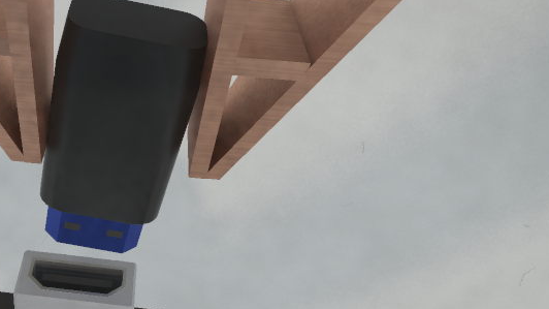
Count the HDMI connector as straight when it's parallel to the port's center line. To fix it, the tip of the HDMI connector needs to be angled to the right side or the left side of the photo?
It needs to be angled to the right side.
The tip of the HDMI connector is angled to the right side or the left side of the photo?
It is angled to the left side.
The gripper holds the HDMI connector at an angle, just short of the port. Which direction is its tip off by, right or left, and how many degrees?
Left, 5 degrees
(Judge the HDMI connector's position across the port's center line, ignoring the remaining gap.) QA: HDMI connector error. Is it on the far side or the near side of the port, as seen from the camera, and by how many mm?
Far side, 1.1 mm
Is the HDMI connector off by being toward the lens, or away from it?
Away from the lens, 1.1 mm.
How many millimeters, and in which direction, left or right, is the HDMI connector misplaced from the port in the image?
1.7 mm, right
